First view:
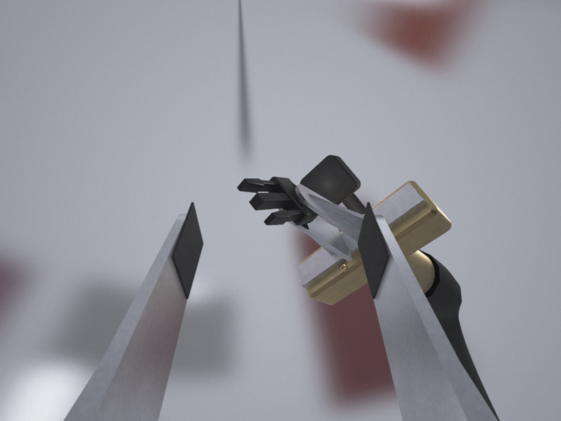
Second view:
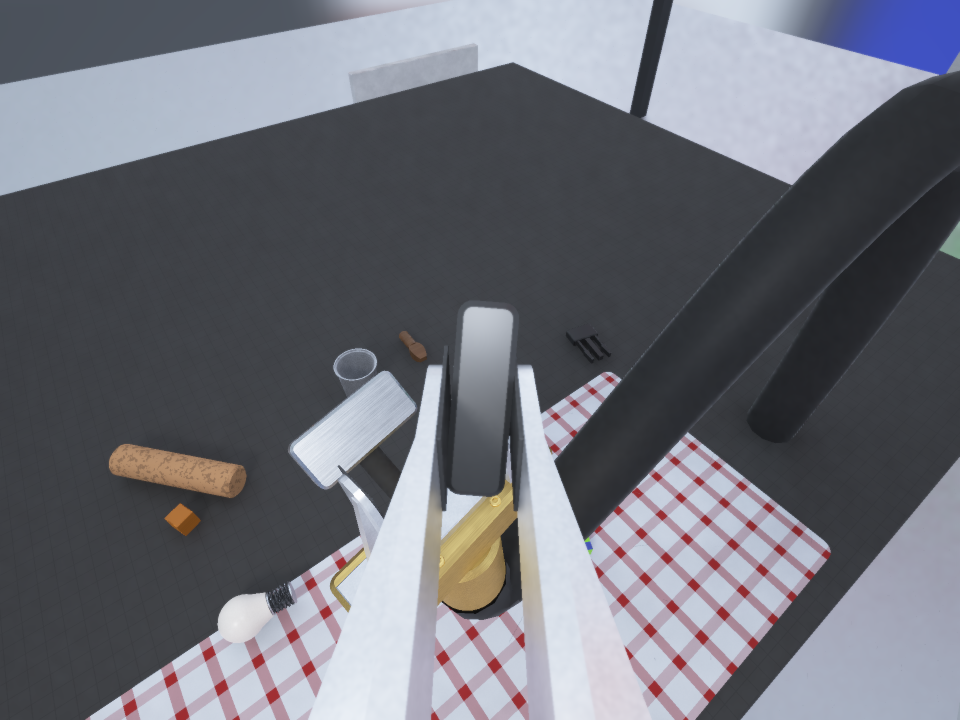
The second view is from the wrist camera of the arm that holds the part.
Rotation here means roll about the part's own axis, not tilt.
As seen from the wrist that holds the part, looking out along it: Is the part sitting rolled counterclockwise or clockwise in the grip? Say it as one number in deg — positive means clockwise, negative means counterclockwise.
4
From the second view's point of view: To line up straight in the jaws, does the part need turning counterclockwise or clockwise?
Counterclockwise
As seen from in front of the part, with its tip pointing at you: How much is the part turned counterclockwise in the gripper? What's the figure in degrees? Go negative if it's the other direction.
4
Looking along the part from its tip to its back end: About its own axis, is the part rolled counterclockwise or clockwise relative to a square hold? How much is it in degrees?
4° counterclockwise
